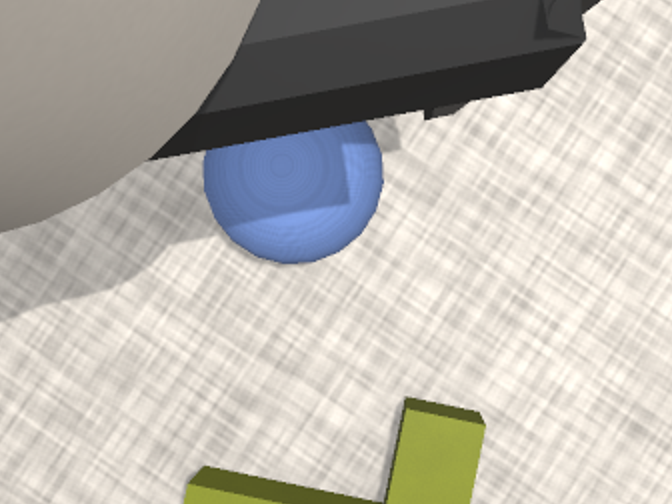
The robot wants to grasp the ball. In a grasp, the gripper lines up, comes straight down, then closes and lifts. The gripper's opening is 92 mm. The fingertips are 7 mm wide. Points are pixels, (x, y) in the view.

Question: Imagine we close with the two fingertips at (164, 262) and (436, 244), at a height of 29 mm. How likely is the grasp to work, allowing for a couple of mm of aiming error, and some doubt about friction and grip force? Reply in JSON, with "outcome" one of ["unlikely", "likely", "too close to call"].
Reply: {"outcome": "unlikely"}
